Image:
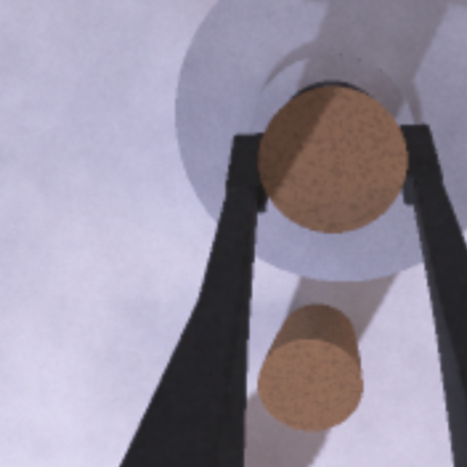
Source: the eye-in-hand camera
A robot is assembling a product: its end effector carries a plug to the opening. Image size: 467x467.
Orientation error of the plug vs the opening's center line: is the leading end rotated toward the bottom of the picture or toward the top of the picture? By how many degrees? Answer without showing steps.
up, 1°

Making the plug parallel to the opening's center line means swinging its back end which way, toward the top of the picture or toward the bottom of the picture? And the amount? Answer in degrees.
up, 1°

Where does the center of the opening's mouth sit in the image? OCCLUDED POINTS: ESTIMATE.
[331, 137]

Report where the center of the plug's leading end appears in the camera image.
[331, 138]

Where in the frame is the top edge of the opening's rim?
[331, 80]

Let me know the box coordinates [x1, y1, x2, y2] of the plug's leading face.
[282, 88, 381, 186]

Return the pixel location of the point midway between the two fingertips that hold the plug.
[332, 143]

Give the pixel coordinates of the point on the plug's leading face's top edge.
[331, 88]

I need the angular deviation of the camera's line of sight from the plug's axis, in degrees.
7°

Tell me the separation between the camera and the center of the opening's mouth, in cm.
17.9 cm

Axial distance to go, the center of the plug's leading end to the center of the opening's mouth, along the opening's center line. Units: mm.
Can't tell exactly when looking along the axis: probably 0 to 13 mm. A side view would settle it.

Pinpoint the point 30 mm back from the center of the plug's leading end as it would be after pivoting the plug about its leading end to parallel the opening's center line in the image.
[326, 153]

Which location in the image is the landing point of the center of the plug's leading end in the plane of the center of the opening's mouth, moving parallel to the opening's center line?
[331, 137]
